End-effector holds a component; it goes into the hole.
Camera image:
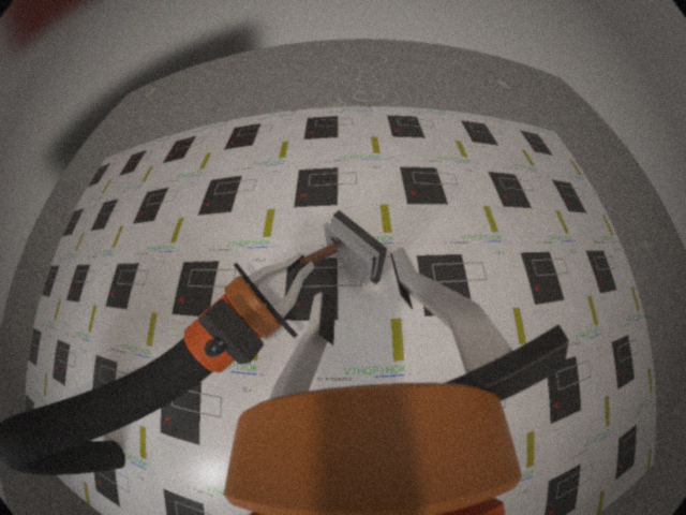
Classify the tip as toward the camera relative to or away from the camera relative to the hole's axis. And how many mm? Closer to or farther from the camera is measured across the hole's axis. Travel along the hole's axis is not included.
Can't tell exactly from this view: probably between 7.0 mm toward and 11.0 mm away. A closer look or another angle would help.
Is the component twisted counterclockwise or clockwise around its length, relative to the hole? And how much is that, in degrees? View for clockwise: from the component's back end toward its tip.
Can't tell exactly from this view: somewhere between 15 deg clockwise and 31 deg counterclockwise. A closer look or another angle would help.
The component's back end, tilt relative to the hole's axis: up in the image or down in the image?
Up
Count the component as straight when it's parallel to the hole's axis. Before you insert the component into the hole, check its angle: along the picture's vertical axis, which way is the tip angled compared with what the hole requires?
Down
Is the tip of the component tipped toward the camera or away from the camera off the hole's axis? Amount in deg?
Toward, 8 deg
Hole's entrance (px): (334, 241)
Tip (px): (336, 247)
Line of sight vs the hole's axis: 72 deg
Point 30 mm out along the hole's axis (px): (316, 257)
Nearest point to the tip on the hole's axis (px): (332, 242)
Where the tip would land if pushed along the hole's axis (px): (337, 246)
